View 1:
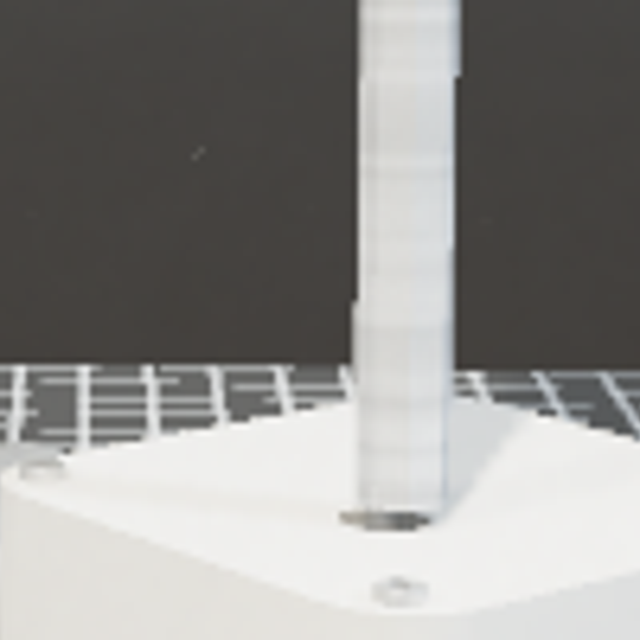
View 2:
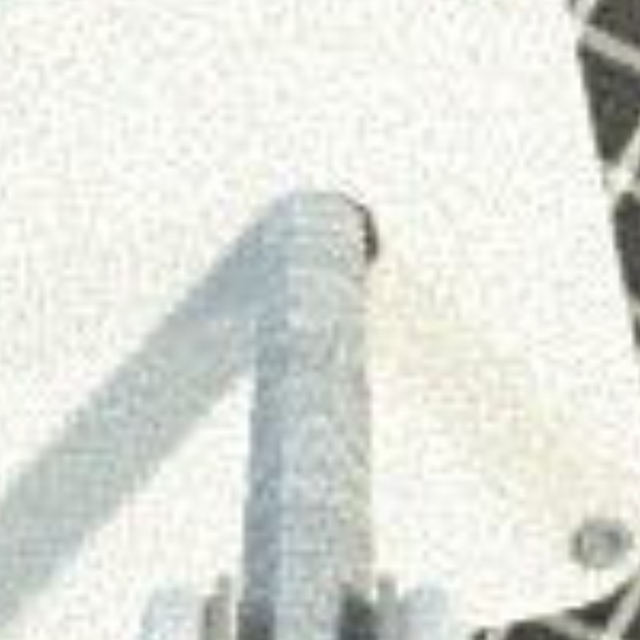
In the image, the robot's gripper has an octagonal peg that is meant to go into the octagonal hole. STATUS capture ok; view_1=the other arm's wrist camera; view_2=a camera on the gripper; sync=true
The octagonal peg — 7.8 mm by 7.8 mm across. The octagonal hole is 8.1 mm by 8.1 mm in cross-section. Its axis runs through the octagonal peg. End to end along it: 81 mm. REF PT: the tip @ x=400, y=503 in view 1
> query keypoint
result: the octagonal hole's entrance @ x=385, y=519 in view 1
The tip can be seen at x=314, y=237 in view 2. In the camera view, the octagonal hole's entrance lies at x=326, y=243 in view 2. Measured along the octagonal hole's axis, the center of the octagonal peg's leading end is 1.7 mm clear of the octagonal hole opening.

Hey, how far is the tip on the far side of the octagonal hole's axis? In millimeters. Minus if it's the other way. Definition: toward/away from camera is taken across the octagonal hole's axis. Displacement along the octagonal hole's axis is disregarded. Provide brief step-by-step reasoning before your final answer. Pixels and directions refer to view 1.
View 1: tip at x=400, y=503, octagonal hole at x=385, y=519
View 2: tip at x=314, y=237, octagonal hole at x=326, y=243
Let g be the gap along the axis, d the offset away from view 1's camera, and s the offset to the right in view 1
s ≈ 1.3 mm
In view 1 it looks 1.5 mm out along the axis: 0.96 g + 0.27 d = 1.5
In view 2 it looks -0.5 mm out along the axis: 0.27 g + 0.78 d - 0.57 s = -0.5
Solving: g = 1.6 mm, d = -0.3 mm
=> -0.3
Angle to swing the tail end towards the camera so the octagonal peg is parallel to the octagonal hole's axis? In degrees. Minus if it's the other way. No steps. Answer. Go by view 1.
5
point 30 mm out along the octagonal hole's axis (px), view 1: x=398, y=191
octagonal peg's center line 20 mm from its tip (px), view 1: x=404, y=282
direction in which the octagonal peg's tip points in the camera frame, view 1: [0.01, 0.99, 0.14]
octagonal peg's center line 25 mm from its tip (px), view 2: x=311, y=363
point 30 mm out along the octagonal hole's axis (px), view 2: x=336, y=361
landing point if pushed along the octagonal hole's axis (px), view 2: x=314, y=231
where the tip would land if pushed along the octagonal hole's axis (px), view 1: x=400, y=521
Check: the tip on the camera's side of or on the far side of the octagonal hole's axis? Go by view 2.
camera's side
